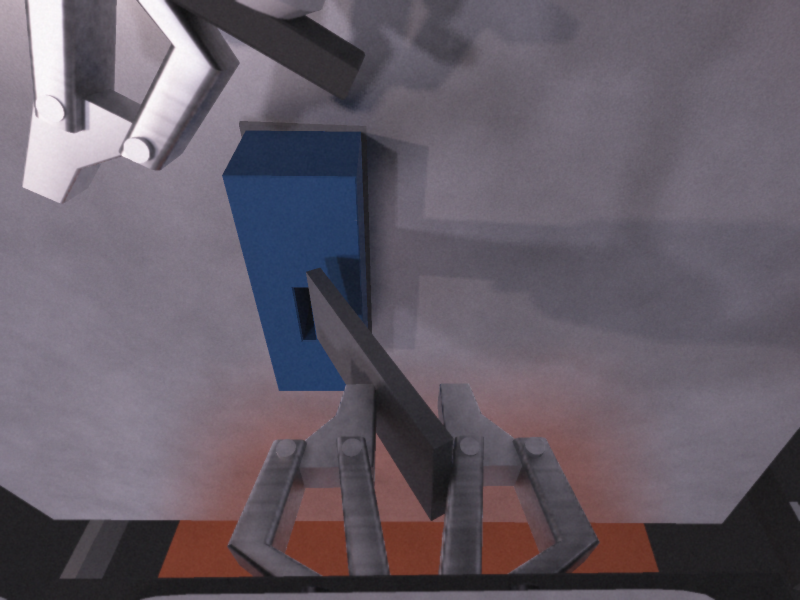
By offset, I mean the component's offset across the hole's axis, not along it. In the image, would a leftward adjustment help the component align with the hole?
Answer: Yes

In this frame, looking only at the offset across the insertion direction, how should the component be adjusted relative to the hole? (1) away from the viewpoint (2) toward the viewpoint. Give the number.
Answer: 1

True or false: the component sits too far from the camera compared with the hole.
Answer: False

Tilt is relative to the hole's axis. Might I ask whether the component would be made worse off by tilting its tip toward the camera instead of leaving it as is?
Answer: No

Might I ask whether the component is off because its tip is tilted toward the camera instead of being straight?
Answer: No

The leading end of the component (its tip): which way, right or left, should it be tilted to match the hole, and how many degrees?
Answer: Right, 25°
